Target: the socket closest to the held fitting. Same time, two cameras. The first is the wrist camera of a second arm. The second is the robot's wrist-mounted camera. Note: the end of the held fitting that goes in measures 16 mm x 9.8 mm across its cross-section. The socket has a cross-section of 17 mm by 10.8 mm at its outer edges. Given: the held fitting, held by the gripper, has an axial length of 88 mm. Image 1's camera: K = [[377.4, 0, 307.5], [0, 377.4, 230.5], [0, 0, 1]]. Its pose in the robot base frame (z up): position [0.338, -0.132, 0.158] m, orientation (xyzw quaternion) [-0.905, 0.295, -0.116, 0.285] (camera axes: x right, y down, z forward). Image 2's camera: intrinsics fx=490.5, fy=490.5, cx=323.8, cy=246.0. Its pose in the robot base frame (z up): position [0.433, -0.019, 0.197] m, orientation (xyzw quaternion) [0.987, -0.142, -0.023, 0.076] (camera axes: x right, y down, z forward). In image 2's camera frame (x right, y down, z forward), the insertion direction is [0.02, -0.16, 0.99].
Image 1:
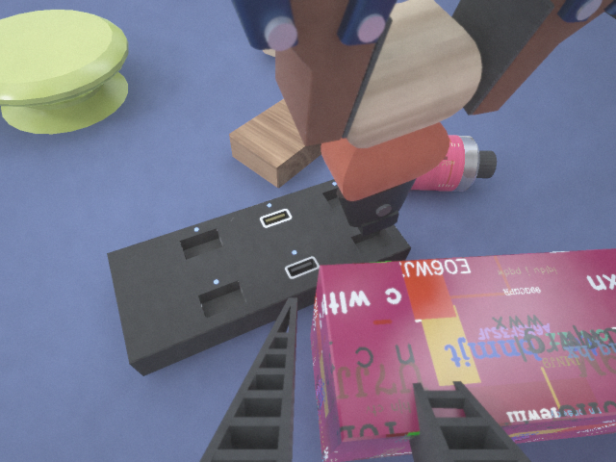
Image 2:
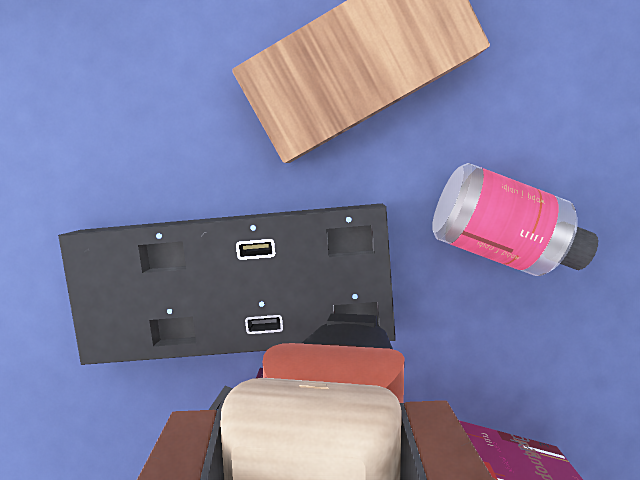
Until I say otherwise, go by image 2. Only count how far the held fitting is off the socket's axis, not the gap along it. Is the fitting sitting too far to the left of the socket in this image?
Yes
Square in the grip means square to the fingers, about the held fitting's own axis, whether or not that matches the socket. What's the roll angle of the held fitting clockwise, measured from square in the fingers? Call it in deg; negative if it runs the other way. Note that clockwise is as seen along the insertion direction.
0
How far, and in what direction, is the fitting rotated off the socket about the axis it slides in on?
4 degrees clockwise
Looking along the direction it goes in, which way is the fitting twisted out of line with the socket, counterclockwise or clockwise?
It's twisted 4° clockwise out of line.
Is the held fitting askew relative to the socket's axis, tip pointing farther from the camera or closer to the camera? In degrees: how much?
Closer, 2°
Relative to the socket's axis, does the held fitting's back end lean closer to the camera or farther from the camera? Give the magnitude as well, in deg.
Farther, 2°
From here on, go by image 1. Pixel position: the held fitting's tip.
[374, 224]
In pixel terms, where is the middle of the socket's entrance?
[372, 239]
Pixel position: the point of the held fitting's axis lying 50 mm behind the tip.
[384, 144]
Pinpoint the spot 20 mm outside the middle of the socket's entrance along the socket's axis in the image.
[381, 212]
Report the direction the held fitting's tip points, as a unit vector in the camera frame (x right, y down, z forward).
[0.09, 0.50, 0.86]
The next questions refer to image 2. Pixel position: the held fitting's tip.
[354, 324]
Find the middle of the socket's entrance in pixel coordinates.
[356, 317]
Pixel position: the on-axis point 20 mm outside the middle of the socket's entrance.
[359, 334]
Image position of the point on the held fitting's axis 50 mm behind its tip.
[331, 392]
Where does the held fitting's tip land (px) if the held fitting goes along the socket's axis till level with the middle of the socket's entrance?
[353, 314]
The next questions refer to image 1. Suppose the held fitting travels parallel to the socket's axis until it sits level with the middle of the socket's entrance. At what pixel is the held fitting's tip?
[369, 239]
